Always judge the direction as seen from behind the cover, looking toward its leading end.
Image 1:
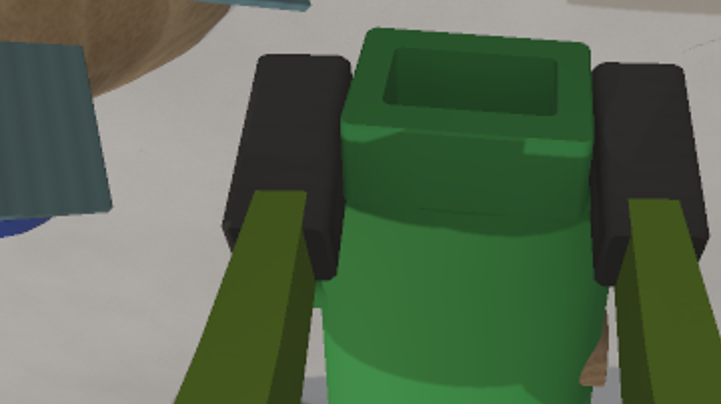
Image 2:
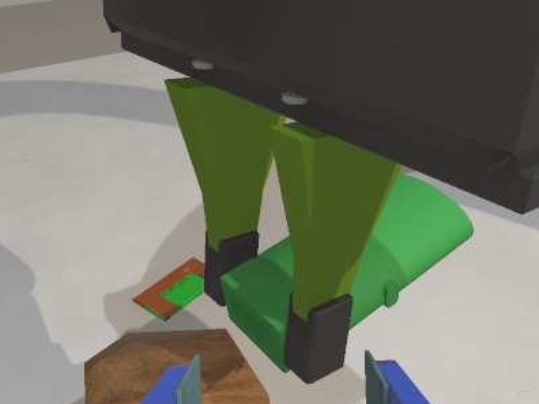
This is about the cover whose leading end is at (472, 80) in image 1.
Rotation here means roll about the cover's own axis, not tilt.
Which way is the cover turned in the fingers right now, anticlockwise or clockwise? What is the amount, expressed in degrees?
anticlockwise, 3.6°
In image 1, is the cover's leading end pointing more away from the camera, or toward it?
toward
